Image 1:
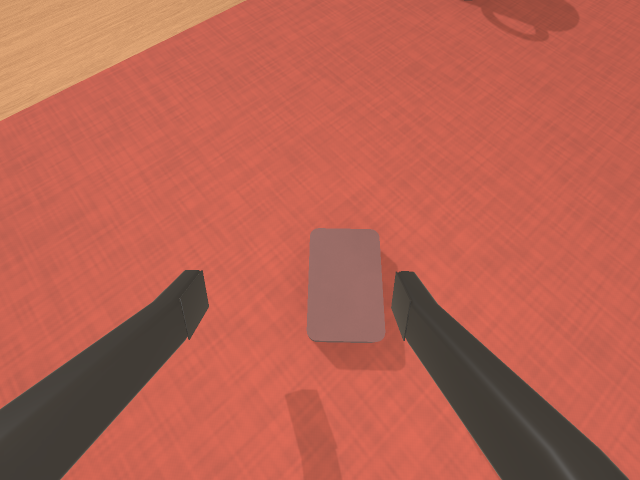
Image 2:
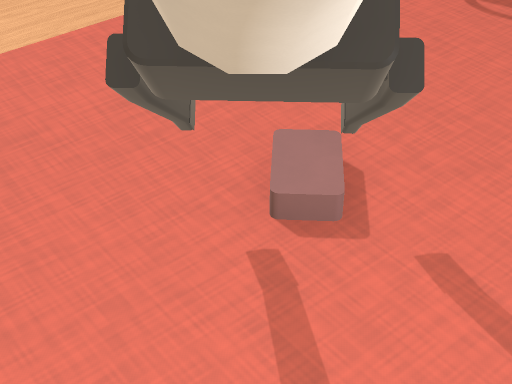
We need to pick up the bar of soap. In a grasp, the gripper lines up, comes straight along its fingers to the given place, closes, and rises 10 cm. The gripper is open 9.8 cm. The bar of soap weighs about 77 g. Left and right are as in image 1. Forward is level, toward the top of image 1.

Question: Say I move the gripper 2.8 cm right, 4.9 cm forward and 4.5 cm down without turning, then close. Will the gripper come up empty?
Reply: No
